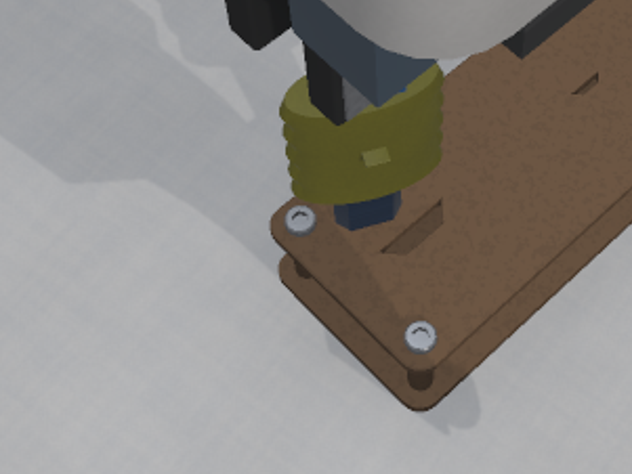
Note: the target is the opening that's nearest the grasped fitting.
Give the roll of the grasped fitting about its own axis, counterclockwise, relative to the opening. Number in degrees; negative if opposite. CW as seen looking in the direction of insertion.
-26.5

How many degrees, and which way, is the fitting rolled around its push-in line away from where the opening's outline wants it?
26.5° clockwise.

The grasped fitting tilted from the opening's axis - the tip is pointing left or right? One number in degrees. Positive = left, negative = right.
0.0

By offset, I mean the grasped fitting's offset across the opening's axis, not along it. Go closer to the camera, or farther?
Closer.
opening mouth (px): (416, 231)
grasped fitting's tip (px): (370, 220)
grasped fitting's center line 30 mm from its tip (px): (365, 139)
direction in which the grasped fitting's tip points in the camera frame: [-0.05, 0.54, 0.84]
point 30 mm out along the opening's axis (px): (416, 152)
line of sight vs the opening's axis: 27.3°
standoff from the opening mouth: 2 mm
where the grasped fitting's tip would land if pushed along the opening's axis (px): (370, 224)
